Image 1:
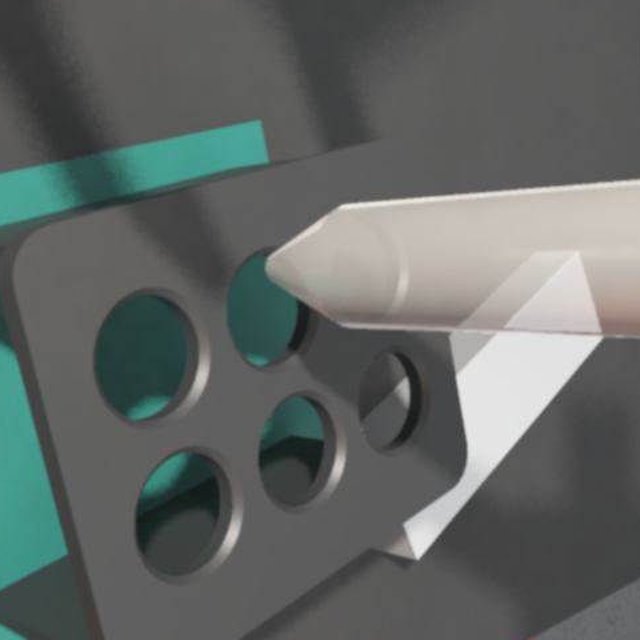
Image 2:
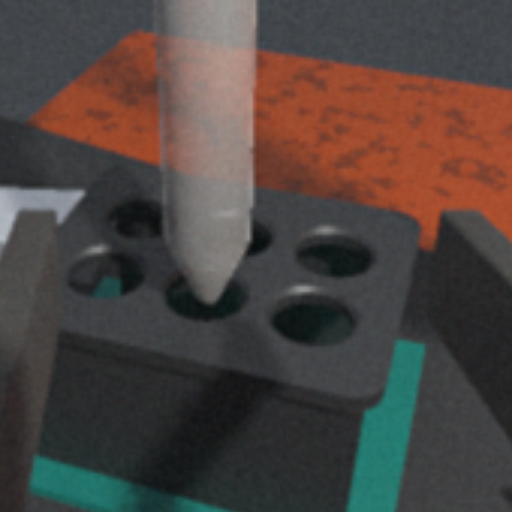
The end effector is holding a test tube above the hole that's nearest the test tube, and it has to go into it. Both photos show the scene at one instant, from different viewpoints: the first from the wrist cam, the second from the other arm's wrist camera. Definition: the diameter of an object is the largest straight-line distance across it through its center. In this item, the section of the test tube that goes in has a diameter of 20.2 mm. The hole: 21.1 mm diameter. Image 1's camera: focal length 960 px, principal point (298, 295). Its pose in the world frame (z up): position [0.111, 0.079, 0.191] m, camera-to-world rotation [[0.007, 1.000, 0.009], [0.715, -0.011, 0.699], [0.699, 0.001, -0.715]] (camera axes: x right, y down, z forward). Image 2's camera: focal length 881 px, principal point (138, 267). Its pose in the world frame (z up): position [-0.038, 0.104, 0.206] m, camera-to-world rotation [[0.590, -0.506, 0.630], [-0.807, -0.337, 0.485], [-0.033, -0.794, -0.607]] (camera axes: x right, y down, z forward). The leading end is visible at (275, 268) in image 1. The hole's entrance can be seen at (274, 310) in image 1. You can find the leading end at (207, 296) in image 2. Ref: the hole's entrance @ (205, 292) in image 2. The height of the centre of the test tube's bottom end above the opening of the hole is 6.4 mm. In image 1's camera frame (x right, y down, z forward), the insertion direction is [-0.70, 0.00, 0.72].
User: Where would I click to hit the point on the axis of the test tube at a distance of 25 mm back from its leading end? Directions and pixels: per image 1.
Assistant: (386, 265)
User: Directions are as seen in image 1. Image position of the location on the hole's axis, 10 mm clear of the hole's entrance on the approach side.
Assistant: (312, 310)
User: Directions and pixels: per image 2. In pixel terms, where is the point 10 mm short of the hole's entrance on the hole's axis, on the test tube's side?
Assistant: (205, 261)
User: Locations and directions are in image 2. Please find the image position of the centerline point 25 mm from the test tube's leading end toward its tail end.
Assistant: (207, 212)
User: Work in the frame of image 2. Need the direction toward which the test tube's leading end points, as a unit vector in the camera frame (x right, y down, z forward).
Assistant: [0.05, 0.80, 0.59]
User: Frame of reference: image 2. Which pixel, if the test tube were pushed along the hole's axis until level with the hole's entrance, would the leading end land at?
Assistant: (207, 315)
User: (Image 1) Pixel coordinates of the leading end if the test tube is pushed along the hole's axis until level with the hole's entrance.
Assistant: (251, 268)
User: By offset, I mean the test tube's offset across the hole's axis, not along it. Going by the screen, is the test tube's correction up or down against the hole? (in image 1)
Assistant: The correction is down on the screen.
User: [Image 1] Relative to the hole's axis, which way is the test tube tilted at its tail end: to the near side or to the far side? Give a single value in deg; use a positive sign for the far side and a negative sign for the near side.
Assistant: 1.6
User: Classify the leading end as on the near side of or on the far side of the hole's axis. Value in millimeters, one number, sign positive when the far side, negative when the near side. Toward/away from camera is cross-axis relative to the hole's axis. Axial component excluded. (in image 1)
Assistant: -5.7
